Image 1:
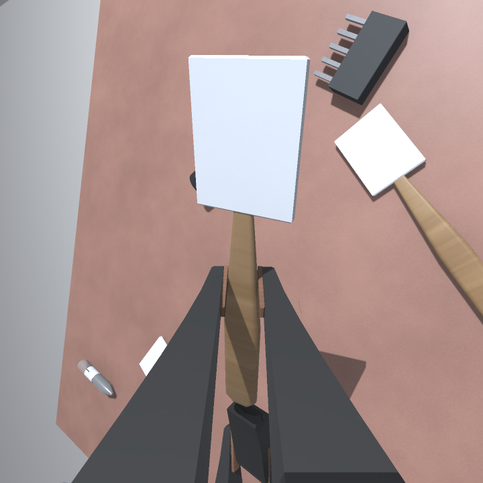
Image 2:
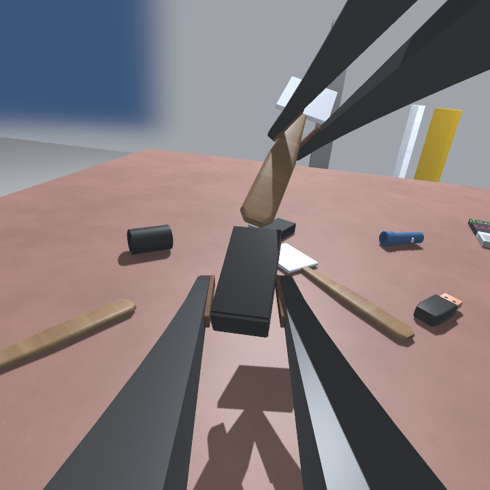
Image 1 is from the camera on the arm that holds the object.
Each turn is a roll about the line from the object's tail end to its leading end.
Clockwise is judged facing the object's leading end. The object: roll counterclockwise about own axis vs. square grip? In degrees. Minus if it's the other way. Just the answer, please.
+25

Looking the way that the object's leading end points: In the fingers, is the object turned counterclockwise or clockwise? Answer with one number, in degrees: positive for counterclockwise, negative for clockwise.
-25
